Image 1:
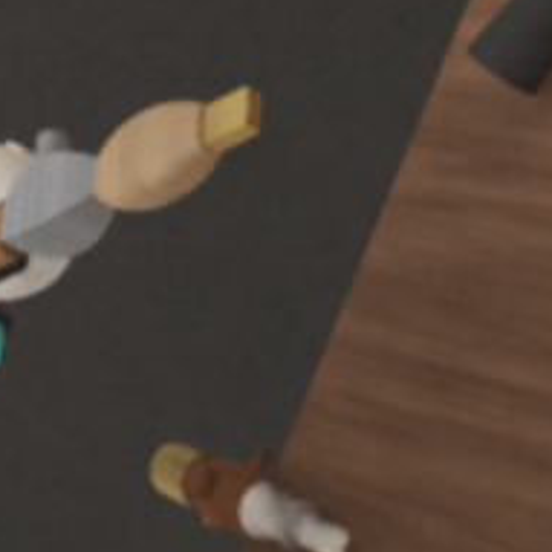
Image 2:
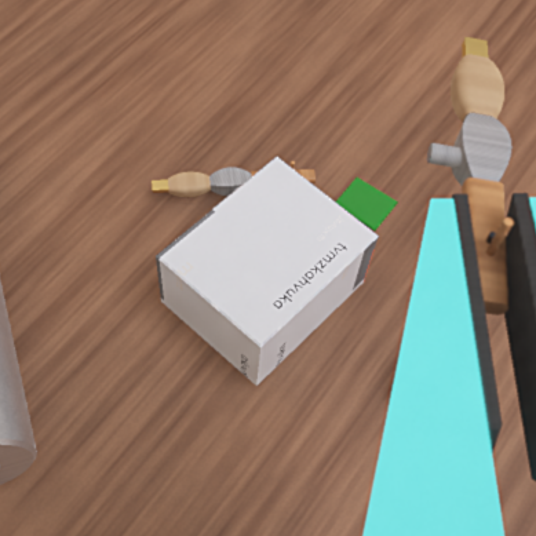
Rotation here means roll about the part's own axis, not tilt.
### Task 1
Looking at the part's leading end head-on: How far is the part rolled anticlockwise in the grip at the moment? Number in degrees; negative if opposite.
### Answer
11
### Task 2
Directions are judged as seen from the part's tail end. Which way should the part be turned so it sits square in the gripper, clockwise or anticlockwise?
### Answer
anticlockwise
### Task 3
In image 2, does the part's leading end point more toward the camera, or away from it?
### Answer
away
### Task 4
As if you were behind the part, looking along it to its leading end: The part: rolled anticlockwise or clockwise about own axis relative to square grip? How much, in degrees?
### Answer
clockwise, 11 deg
